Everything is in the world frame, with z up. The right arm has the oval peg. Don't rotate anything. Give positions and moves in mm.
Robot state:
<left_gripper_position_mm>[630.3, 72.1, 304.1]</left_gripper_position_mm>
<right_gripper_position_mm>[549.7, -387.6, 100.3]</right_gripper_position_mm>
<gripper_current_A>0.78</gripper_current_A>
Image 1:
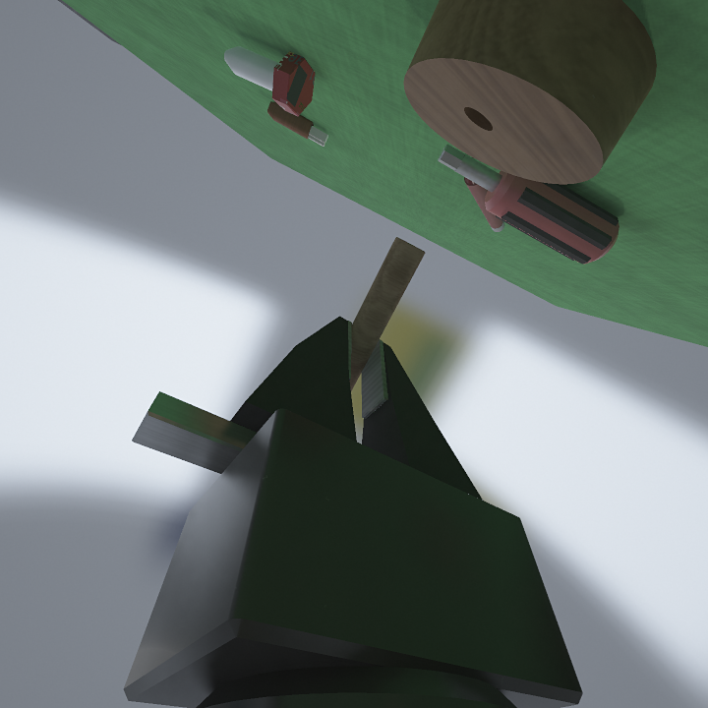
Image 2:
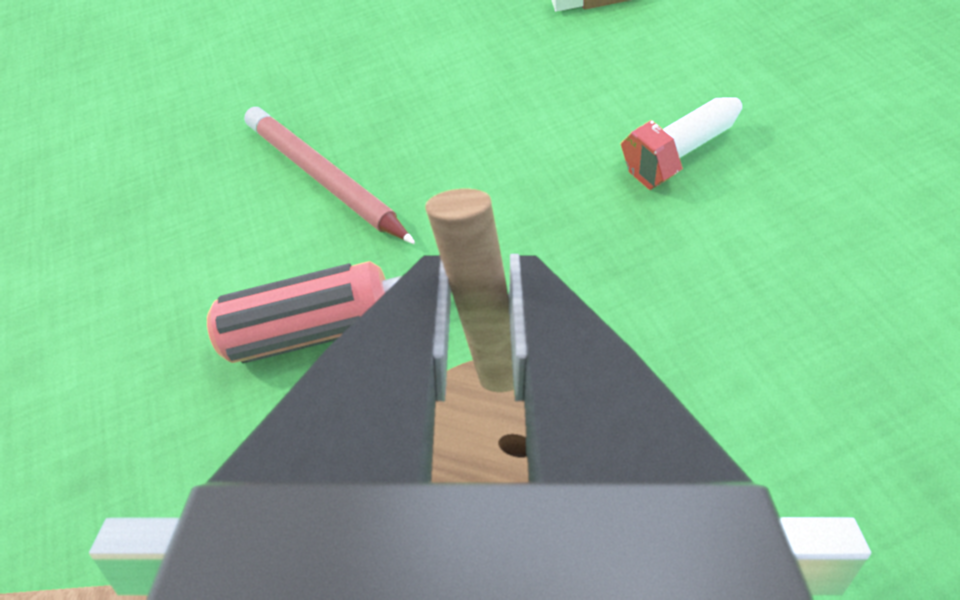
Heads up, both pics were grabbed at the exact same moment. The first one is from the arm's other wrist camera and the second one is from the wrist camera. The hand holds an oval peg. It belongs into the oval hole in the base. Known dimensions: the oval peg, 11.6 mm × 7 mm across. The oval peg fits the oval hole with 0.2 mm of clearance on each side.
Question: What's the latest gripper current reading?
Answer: 0.78 A

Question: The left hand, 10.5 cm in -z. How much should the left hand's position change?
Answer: [0.0, 0.0, -105.0]
